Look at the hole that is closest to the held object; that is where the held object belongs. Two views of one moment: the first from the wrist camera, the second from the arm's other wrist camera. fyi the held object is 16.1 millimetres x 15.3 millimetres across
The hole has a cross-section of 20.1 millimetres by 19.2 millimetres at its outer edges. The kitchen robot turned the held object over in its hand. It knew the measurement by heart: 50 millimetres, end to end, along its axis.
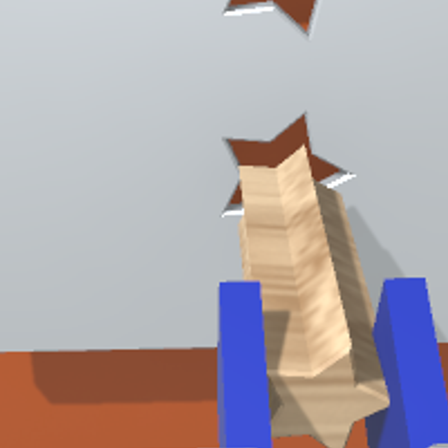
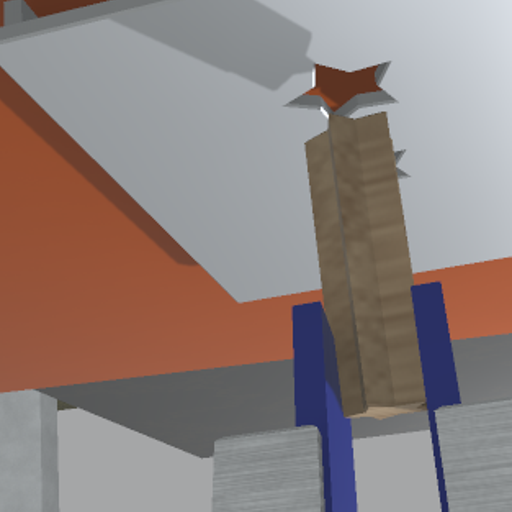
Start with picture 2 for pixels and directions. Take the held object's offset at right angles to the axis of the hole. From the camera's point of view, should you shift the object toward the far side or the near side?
The near side

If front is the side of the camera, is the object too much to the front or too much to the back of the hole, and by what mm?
Too much to the back, 0.8 mm.

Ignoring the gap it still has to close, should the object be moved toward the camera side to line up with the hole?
Yes
